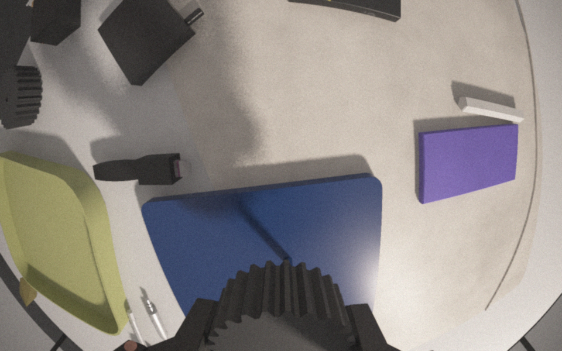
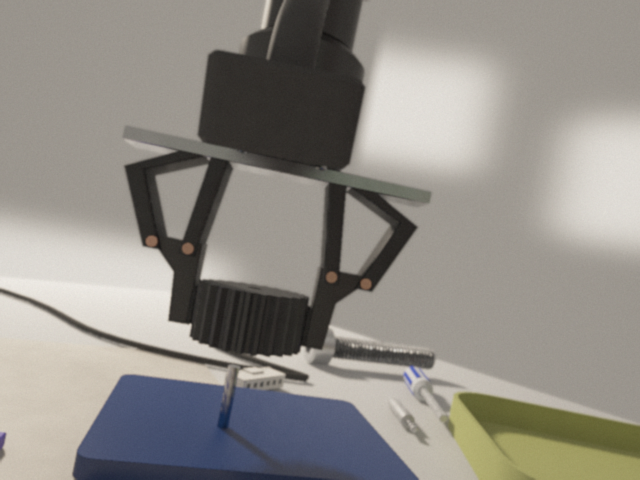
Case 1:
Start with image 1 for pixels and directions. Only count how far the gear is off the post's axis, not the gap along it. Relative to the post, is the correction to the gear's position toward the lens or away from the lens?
Away from the lens
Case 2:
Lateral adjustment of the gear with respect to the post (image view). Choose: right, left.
Right
